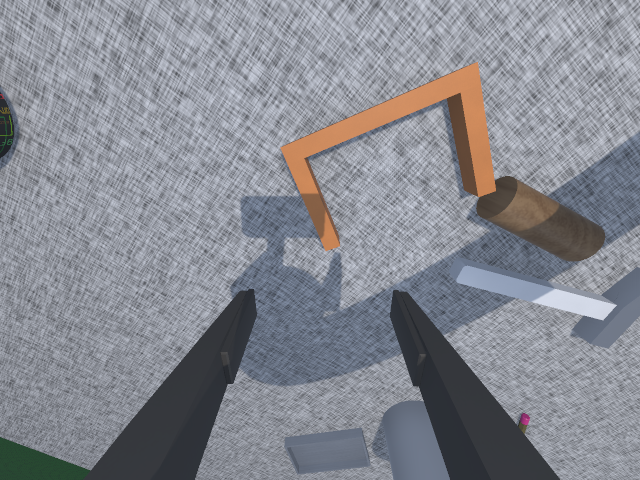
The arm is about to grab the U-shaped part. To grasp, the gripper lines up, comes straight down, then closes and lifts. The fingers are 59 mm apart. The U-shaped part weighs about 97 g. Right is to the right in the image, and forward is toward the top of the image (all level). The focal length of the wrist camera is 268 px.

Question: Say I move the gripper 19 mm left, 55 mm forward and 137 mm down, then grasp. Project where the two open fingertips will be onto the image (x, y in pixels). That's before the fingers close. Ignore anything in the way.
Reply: (265, 144) and (336, 144)

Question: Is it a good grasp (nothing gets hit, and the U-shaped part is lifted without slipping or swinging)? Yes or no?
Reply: No
